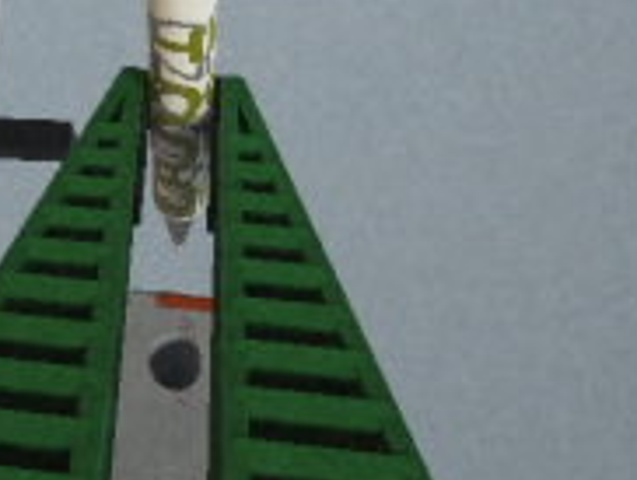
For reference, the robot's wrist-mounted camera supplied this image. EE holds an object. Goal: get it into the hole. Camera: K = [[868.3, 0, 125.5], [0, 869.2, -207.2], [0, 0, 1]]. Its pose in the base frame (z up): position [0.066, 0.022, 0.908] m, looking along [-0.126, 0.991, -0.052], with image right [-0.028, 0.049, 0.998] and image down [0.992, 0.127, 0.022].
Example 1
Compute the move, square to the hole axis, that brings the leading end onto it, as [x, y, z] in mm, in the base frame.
[6.2, -7.8, 0.1]

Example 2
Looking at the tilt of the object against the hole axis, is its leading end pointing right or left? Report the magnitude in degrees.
right, 1°

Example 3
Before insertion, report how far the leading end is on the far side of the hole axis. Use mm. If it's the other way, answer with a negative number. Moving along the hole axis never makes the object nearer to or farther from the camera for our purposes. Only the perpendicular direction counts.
9.9

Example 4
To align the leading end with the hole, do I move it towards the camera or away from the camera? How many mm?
towards, 9.9 mm

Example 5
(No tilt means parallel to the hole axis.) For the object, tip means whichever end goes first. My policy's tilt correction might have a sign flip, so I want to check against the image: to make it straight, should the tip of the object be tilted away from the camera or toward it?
The tip should be tilted toward the camera.

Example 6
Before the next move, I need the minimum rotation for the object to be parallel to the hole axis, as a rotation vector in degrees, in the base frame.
[-1, 1, -8]

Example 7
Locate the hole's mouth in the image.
(175, 360)

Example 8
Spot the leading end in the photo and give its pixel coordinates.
(178, 249)

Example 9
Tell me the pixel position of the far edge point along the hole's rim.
(176, 332)

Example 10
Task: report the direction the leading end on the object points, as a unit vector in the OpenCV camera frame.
[0.03, 0.77, 0.64]

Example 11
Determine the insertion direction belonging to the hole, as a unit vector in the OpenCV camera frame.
[-0.01, 0.85, 0.52]

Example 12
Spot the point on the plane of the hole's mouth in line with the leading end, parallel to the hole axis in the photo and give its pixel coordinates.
(174, 307)

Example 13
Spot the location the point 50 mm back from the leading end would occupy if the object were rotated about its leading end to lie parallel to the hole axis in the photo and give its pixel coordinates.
(190, 67)
